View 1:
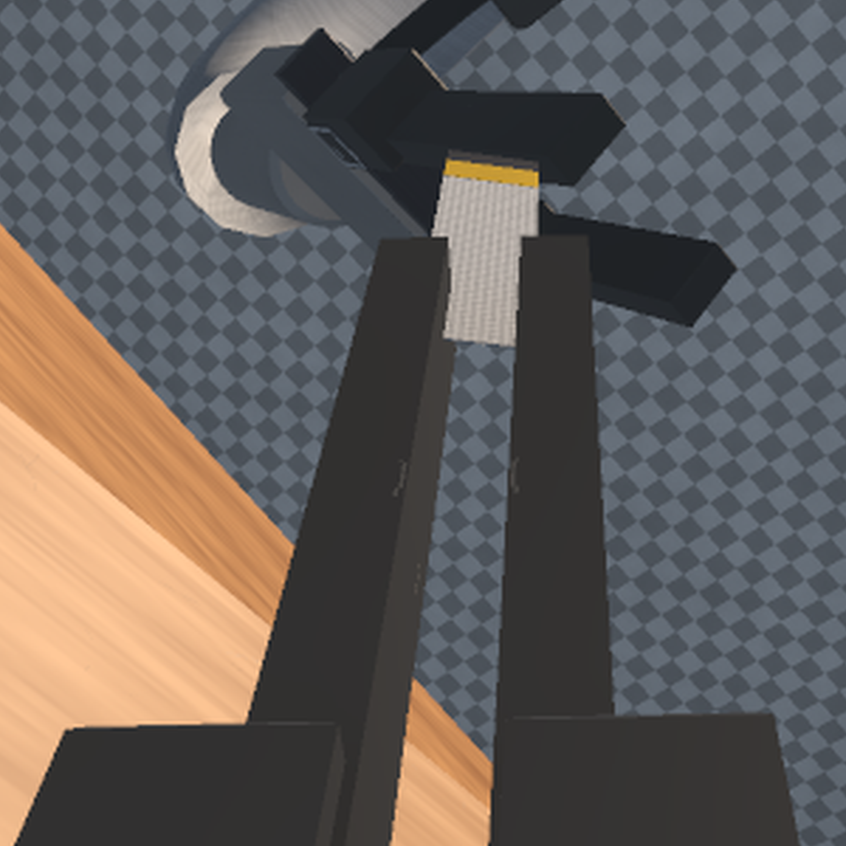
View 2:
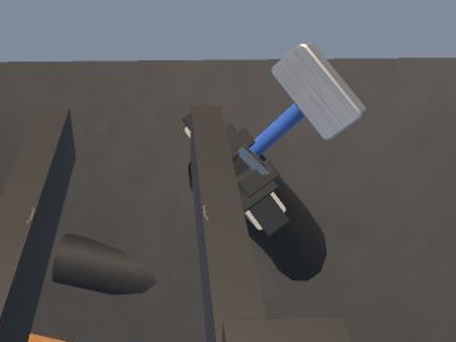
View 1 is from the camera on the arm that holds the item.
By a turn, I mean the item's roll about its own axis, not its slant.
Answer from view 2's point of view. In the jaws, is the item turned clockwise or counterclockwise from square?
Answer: counterclockwise

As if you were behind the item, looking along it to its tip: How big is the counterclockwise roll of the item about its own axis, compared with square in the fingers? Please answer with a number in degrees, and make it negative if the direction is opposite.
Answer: -9.2

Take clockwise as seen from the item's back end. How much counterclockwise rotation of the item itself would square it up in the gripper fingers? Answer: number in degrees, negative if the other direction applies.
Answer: 9.2
